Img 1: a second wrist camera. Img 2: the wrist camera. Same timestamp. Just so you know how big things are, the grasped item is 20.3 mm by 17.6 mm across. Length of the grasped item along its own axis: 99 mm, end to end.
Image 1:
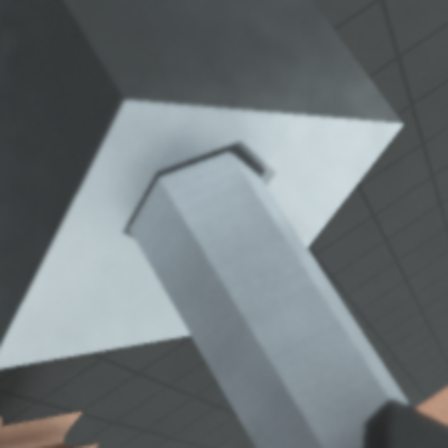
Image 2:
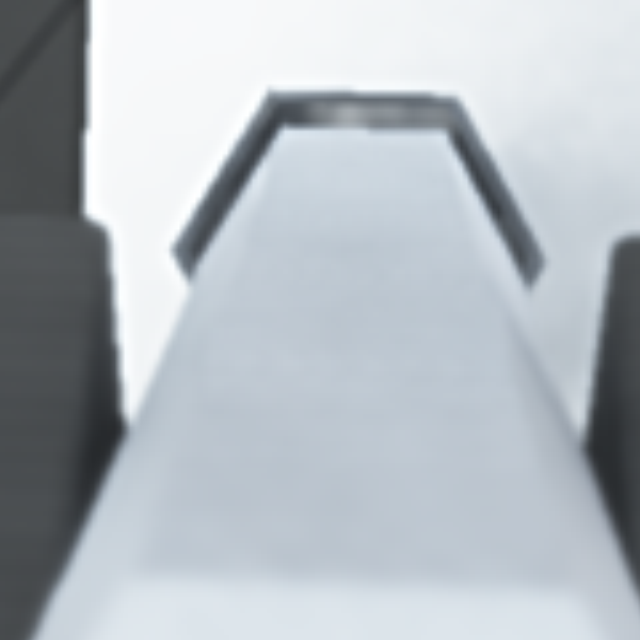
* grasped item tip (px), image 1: (197, 203)
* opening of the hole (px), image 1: (202, 201)
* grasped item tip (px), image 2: (359, 270)
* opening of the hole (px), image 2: (357, 256)
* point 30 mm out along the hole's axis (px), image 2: (354, 349)
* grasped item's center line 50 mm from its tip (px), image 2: (354, 461)
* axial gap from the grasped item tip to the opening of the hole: 0.2 mm
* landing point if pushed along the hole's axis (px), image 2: (359, 270)
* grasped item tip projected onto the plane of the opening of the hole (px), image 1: (196, 202)
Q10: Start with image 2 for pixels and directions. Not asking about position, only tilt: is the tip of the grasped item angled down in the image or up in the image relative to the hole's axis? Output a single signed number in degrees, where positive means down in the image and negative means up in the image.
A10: 0
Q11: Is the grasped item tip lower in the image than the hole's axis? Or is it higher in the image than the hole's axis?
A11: lower
